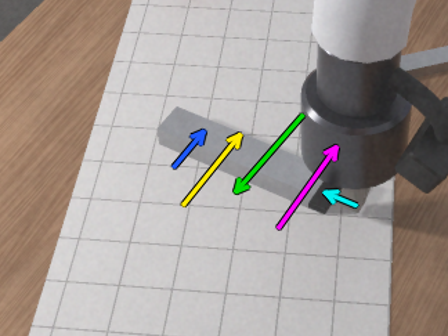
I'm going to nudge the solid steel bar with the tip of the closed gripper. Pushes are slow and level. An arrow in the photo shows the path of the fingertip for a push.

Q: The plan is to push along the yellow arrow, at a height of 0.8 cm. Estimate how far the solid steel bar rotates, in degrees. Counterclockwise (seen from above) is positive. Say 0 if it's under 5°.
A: -31

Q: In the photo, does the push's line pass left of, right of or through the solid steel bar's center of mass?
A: Left of it

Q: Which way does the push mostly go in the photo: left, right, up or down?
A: up

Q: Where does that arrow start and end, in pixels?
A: From (183, 204) to (239, 135)
